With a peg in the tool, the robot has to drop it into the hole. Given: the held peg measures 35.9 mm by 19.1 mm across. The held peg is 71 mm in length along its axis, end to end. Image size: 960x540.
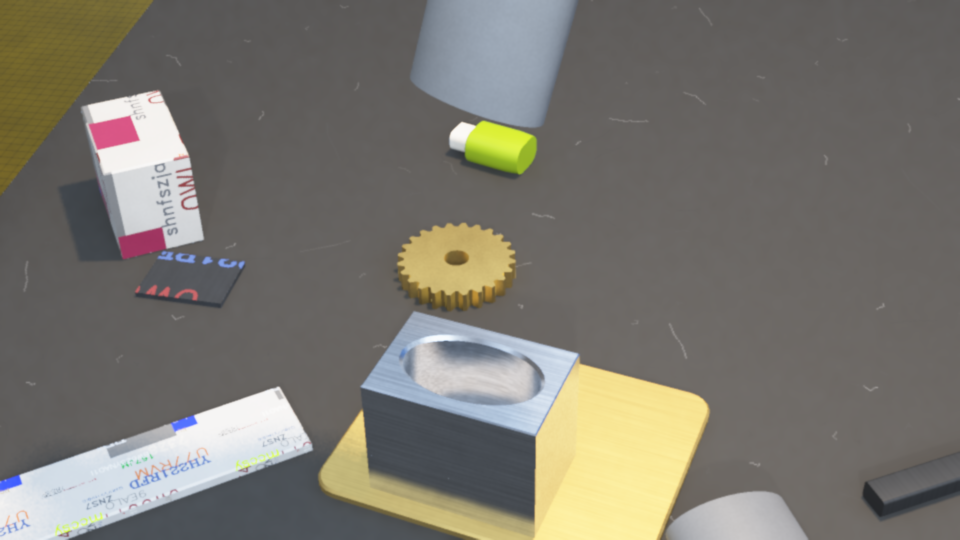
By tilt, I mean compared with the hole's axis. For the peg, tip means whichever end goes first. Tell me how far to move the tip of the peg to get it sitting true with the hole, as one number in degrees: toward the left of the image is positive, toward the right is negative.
-15°
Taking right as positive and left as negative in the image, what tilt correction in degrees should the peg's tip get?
15°
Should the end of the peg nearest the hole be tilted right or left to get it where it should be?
right
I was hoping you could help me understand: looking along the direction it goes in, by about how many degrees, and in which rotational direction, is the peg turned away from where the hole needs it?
3° clockwise
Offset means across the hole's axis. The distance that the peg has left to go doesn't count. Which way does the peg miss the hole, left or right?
right
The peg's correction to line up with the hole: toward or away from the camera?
Toward
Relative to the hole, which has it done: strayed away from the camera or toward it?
away
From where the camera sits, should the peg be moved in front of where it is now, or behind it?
in front
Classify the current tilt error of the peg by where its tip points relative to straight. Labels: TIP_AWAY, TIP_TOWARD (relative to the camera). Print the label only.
TIP_TOWARD
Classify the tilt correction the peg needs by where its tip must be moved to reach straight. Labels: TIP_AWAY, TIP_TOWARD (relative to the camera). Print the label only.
TIP_AWAY
